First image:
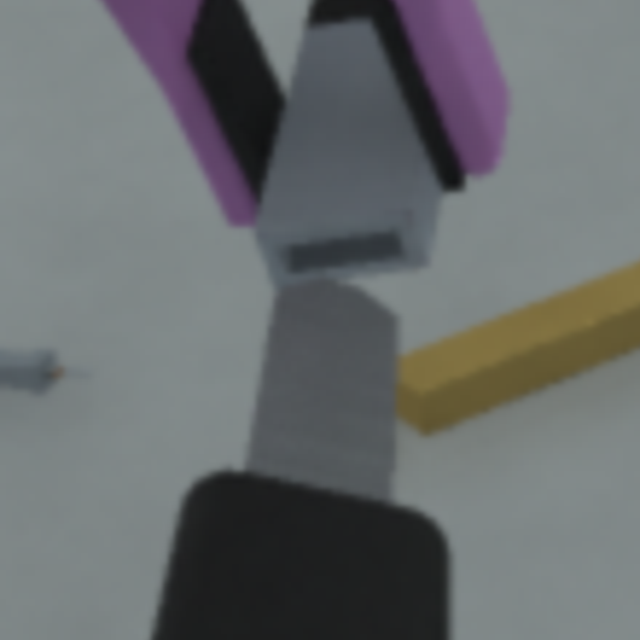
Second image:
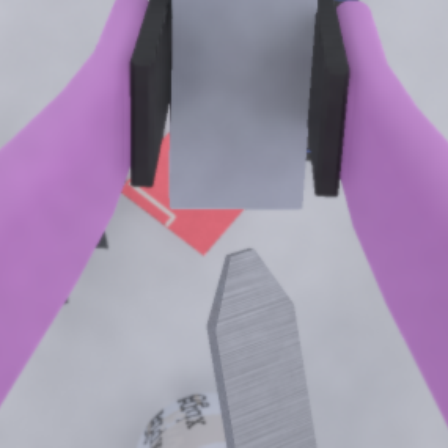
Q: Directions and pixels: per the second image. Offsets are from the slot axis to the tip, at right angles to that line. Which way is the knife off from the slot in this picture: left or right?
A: right
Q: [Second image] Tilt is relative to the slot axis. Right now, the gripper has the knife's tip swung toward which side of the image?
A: Left
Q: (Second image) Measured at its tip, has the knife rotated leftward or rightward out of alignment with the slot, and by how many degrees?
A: Leftward, 12°
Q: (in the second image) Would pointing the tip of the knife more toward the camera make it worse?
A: No
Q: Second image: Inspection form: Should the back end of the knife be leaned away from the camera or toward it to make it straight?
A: The back end should be leaned 17° away from the camera.
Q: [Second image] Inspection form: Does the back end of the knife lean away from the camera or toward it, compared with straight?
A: The back end leans 17° toward the camera.
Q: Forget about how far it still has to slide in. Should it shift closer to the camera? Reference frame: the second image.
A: No
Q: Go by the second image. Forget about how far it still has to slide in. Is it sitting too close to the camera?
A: Yes
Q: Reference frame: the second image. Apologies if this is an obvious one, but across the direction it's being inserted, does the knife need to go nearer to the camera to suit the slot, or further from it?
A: further
